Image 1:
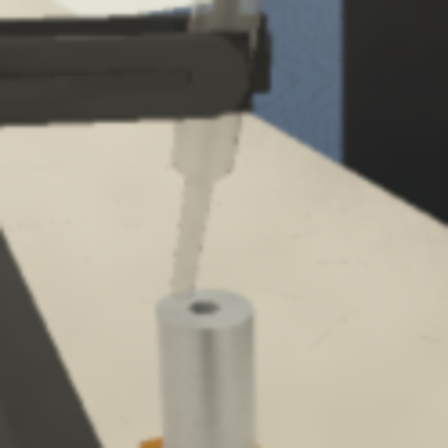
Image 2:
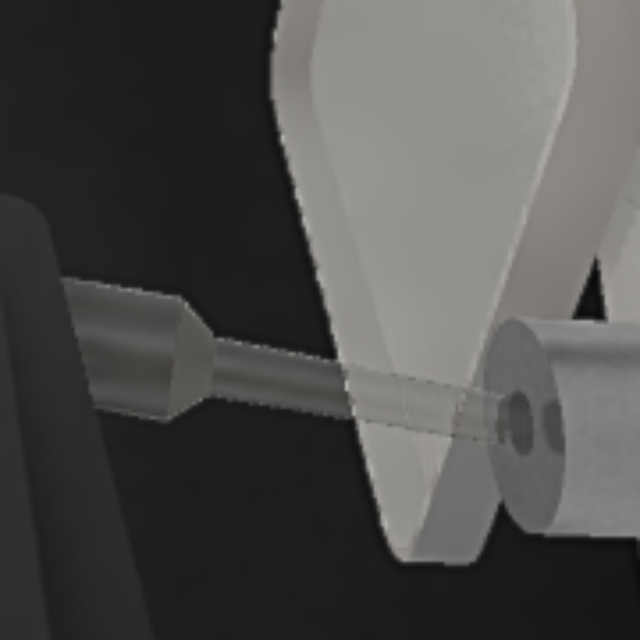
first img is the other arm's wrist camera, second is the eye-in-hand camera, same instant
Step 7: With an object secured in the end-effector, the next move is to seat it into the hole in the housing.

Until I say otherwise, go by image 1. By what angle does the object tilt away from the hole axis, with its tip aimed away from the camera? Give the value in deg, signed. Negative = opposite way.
6
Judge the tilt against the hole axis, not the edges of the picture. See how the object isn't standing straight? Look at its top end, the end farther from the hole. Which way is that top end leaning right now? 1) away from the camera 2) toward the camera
2
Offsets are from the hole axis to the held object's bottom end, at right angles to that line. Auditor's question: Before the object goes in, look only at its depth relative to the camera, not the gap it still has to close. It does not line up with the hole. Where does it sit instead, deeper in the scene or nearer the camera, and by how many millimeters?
Nearer the camera, 1.3 mm
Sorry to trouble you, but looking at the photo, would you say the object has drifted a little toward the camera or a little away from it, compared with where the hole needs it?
toward
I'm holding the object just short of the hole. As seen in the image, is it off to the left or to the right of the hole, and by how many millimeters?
To the left, 3.6 mm
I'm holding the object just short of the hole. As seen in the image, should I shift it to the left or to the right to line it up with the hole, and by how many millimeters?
To the right, 3.6 mm
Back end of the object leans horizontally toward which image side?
Right
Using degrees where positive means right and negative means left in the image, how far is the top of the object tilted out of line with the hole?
10°
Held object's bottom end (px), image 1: (181, 296)
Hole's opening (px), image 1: (204, 308)
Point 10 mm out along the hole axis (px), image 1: (202, 252)
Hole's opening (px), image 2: (520, 423)
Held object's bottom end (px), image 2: (502, 420)
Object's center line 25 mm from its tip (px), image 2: (166, 357)
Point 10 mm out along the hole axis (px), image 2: (389, 418)
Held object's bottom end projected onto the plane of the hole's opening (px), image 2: (540, 421)
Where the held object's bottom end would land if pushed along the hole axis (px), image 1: (182, 311)
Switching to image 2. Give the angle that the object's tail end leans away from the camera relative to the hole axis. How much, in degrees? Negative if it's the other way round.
7
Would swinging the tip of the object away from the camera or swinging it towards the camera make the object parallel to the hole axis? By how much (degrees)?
Away, 7 deg
